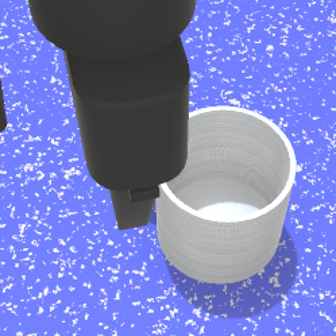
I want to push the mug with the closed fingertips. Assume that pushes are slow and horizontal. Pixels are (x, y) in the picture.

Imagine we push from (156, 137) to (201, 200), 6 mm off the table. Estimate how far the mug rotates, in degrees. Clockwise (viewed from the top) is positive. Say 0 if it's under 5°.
0
